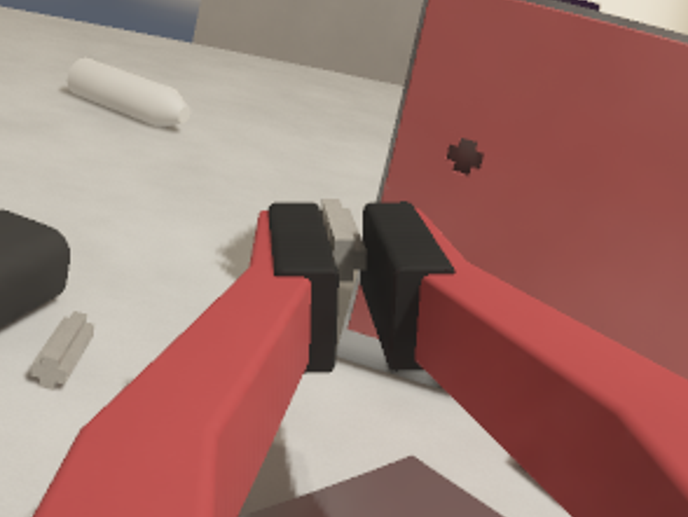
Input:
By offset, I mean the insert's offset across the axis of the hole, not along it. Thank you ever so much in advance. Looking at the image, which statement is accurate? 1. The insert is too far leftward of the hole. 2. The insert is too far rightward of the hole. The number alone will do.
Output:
1
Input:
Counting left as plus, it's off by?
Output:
23.9 mm
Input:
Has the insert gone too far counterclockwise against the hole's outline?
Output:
Yes
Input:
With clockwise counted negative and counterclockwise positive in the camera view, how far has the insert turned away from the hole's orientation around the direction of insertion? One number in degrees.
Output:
+11.6°
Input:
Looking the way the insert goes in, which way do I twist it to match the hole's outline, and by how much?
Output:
Clockwise, 11.6°
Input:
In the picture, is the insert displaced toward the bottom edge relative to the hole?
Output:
Yes
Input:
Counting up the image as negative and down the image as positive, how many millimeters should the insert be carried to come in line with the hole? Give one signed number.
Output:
-7.6 mm
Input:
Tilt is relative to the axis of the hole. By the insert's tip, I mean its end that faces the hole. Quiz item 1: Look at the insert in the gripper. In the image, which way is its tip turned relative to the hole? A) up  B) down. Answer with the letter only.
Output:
A
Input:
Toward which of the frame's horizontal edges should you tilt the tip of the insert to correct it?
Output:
Toward the bottom edge
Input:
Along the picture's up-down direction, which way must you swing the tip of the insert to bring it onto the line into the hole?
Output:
Downward
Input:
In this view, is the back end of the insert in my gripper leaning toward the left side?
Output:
No
